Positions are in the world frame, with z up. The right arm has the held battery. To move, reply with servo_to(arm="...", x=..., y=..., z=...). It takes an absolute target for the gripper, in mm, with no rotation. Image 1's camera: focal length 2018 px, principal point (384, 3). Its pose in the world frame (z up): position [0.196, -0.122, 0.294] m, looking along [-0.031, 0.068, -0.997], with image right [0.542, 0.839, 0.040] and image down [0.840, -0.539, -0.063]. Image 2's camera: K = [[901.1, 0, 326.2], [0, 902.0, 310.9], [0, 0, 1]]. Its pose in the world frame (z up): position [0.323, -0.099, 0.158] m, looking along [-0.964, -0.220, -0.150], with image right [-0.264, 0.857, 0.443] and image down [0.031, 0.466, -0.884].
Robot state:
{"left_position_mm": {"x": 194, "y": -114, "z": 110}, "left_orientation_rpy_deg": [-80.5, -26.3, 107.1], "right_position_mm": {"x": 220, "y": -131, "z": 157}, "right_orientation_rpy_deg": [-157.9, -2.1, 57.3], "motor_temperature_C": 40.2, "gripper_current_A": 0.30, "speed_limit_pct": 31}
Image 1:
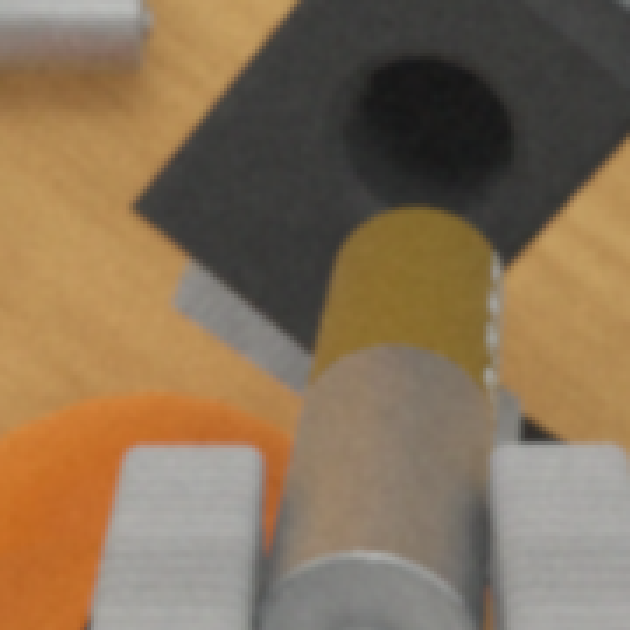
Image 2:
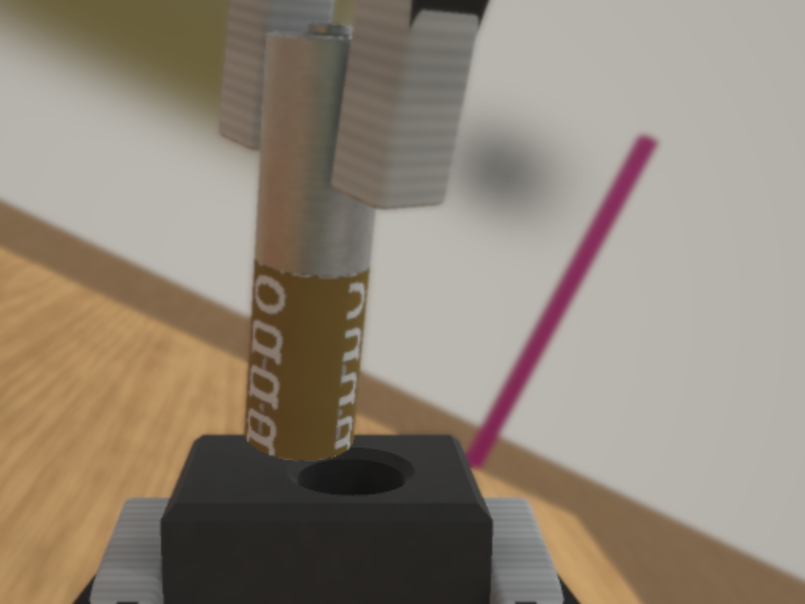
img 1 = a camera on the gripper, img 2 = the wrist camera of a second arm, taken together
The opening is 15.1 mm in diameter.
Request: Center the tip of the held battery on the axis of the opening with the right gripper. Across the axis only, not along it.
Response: servo_to(arm="right", x=212, y=-127, z=160)
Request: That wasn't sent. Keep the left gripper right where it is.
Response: servo_to(arm="left", x=194, y=-114, z=110)
